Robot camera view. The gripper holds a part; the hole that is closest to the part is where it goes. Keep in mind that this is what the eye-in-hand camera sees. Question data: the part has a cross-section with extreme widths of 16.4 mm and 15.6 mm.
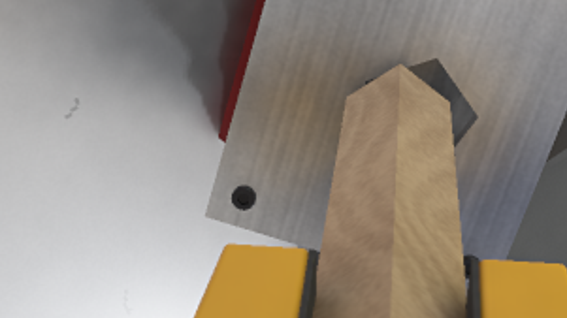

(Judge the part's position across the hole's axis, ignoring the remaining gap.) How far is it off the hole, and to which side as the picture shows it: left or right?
3.1 mm to the left
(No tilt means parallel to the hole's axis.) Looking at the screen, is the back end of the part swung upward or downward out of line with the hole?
downward
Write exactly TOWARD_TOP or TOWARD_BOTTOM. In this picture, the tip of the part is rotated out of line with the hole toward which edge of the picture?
TOWARD_TOP
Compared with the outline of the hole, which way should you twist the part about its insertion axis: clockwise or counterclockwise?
Twist it clockwise.
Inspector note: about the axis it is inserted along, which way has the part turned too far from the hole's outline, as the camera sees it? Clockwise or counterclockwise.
counterclockwise
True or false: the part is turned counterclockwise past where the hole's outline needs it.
True
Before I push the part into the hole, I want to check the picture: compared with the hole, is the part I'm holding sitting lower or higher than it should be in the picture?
higher
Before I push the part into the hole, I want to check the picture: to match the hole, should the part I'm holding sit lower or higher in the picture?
lower
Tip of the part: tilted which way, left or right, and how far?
2° to the right
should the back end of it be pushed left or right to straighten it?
right
